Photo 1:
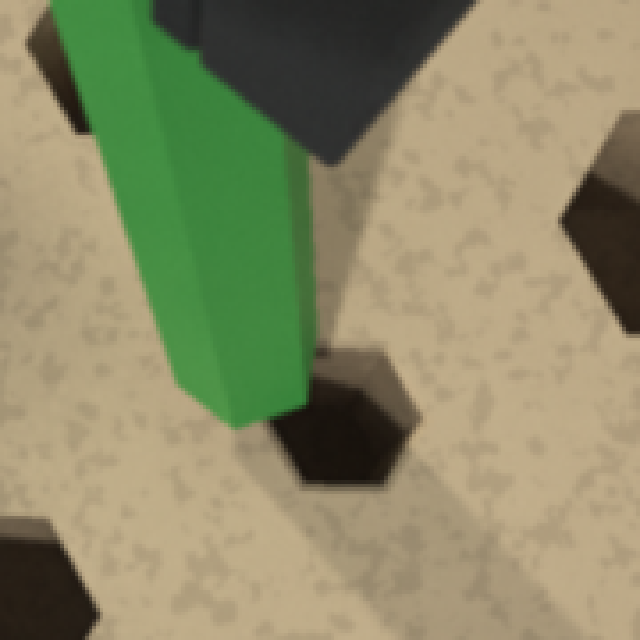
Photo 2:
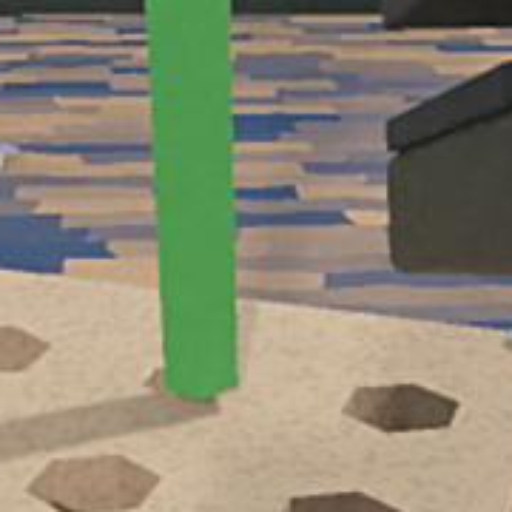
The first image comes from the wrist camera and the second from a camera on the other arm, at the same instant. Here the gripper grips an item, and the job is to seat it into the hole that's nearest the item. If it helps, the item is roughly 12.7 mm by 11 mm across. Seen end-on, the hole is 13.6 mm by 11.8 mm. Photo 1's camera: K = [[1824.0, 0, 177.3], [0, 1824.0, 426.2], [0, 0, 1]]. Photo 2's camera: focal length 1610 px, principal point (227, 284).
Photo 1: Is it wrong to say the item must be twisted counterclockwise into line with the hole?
Yes

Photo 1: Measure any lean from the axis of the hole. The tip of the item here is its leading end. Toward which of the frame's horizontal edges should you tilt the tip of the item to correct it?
Toward the top edge

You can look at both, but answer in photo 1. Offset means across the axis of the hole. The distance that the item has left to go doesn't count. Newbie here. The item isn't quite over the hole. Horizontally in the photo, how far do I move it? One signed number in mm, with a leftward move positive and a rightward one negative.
-8.5 mm

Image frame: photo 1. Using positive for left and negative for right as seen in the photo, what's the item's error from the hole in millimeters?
+8.5 mm

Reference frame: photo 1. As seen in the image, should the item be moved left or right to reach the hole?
Right

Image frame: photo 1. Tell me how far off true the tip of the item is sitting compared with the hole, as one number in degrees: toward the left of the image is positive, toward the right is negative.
-5°

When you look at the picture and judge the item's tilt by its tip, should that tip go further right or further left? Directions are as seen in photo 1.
The tip should go further left.

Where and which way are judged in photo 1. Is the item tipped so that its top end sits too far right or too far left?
left

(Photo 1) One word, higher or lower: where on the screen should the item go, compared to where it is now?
lower
